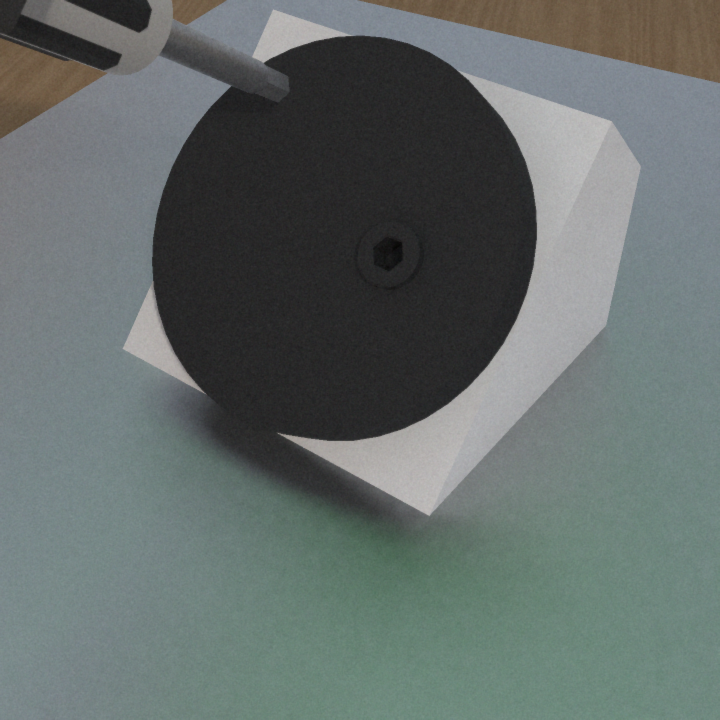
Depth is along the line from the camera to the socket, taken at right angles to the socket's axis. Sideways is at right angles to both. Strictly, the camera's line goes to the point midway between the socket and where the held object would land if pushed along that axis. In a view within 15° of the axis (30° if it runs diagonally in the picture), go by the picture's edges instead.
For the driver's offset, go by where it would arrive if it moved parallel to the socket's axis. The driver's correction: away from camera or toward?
Toward the camera.
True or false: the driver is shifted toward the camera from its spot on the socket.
False
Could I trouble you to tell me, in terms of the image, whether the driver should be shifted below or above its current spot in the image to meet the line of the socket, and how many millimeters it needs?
Below, 15 mm
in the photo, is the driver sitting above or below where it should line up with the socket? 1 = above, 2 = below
1
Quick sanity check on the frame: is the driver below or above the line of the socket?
Above
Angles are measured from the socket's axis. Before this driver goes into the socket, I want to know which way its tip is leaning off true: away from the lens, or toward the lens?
Away from the lens
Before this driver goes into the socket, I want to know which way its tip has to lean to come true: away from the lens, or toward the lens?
Toward the lens
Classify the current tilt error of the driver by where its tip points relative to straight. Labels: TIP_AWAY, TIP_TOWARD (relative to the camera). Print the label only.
TIP_AWAY
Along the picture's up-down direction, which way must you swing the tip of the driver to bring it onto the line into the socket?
Downward
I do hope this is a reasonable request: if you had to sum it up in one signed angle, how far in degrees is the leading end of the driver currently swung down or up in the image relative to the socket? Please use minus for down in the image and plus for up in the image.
+7°
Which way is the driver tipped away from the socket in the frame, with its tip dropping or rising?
rising
